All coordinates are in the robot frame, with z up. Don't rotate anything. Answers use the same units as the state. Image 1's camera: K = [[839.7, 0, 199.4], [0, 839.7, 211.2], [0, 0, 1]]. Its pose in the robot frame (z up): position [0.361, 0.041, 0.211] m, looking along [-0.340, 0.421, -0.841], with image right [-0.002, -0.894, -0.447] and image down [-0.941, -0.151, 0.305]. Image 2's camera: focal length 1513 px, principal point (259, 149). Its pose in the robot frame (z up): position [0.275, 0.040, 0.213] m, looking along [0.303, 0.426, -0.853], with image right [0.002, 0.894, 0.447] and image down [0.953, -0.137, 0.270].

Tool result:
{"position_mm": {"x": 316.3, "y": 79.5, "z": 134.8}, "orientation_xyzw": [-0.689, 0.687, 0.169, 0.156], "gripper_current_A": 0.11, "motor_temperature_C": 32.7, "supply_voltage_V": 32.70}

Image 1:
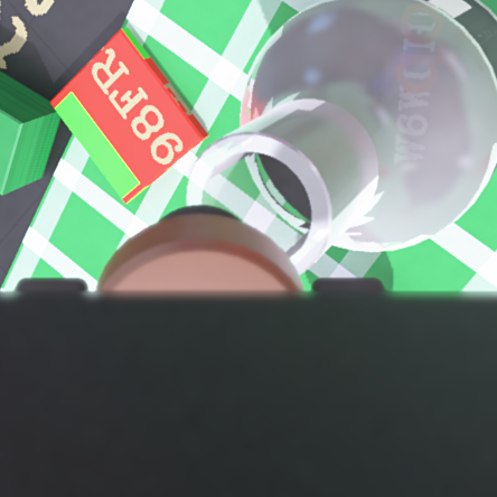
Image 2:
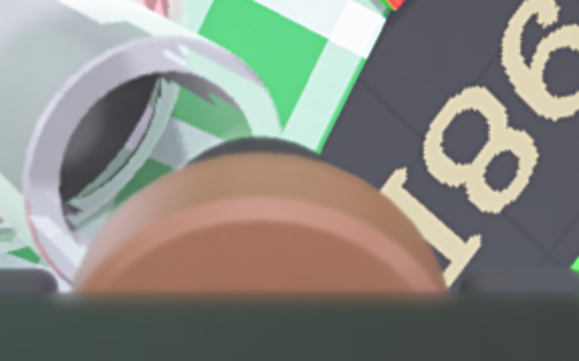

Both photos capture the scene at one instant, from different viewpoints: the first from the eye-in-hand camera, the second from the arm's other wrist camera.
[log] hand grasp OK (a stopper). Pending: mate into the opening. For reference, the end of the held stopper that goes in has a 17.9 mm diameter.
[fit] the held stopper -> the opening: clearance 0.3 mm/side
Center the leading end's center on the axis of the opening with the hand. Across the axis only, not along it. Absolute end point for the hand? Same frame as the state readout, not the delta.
{"x": 317.3, "y": 79.6, "z": 134.8}
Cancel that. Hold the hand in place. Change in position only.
{"x": 0.0, "y": 0.0, "z": 0.0}
